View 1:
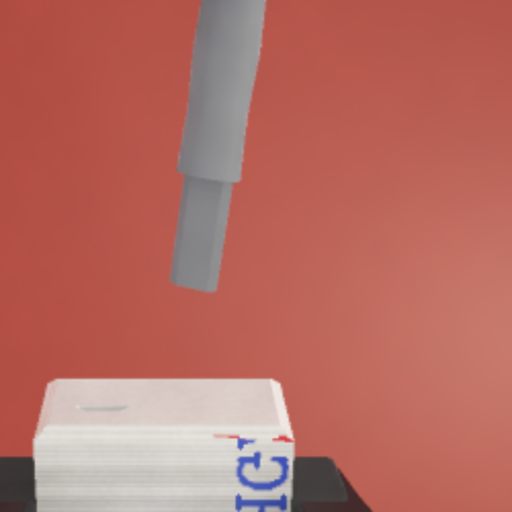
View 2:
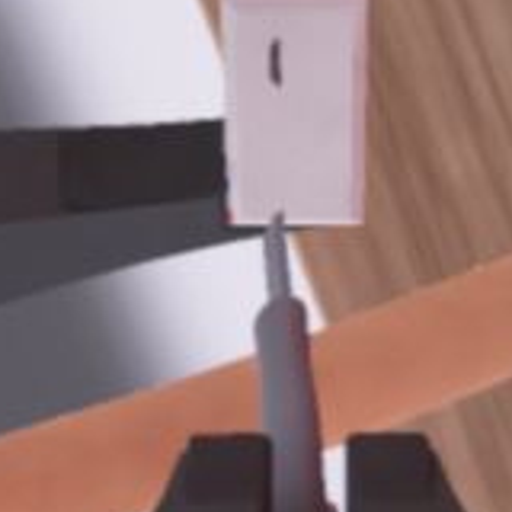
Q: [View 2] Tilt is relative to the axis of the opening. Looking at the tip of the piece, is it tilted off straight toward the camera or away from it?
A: Toward
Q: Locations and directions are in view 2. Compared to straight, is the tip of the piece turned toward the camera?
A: Yes
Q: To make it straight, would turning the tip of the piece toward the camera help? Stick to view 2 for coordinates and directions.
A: No
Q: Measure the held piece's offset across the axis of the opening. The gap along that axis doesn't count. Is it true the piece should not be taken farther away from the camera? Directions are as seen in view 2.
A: Yes
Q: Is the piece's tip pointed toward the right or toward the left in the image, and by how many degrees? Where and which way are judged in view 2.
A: Toward the left, 5.0°
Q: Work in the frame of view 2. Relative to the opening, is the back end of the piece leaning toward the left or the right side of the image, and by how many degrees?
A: Toward the right side, 5.0 degrees
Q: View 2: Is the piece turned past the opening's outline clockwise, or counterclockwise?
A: clockwise
